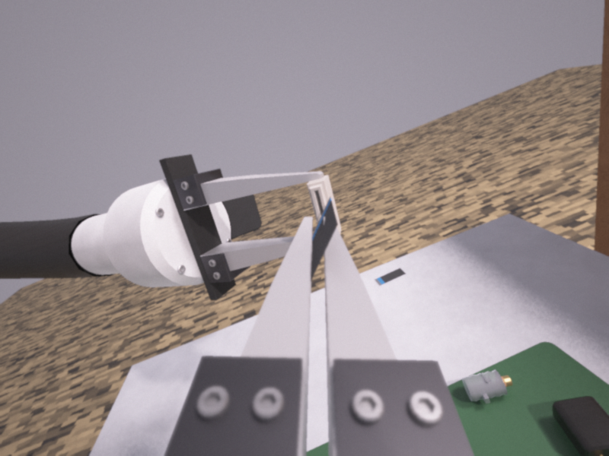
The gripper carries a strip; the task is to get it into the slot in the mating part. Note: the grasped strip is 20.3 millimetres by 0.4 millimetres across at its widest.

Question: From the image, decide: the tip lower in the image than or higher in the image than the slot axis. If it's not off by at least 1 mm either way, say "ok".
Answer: ok
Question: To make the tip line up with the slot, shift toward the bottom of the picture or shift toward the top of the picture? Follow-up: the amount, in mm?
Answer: 0.5 mm up
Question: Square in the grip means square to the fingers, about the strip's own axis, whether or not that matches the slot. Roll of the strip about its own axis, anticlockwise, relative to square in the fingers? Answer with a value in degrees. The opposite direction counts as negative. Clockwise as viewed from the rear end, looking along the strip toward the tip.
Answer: -24
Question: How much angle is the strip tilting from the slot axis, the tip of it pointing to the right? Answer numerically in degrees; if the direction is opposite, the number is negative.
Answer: -7
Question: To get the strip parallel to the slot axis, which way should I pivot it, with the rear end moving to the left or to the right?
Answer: left
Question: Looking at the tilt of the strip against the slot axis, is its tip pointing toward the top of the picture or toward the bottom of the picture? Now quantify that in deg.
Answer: 1 deg down
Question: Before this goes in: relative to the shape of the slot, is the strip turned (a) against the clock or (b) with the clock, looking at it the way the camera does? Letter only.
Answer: b
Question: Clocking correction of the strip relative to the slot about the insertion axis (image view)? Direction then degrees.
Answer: CCW 38 deg
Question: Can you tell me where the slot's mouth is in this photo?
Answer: (322, 214)
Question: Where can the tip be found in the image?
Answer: (320, 218)
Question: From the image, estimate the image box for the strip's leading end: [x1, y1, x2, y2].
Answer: [310, 197, 330, 238]
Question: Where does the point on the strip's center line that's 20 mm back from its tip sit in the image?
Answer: (320, 230)
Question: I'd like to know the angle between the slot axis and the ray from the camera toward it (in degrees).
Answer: 15
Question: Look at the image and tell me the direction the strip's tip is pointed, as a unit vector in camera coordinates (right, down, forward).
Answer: [0.04, -0.25, 0.97]
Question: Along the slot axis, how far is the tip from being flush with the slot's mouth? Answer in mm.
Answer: Can't tell exactly from nearly end-on: roughly 0 to 14 mm. A look from the side would settle it.
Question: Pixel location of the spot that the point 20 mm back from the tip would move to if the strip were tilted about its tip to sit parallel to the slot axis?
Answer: (314, 232)
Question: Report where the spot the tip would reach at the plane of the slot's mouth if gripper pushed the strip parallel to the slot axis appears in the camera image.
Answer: (321, 215)
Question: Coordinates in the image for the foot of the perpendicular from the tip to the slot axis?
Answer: (321, 217)
